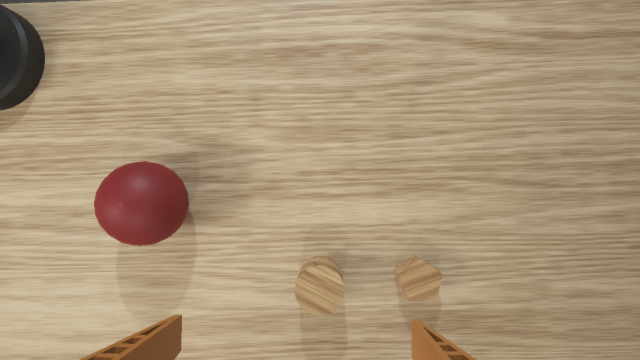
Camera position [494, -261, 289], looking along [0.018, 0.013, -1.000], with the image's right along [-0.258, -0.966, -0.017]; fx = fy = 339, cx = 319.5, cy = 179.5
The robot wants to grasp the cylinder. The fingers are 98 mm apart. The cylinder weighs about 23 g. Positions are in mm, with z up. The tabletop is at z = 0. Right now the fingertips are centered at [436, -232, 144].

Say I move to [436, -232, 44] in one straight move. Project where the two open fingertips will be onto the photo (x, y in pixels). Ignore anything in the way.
[240, 272] and [376, 275]

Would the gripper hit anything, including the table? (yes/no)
no
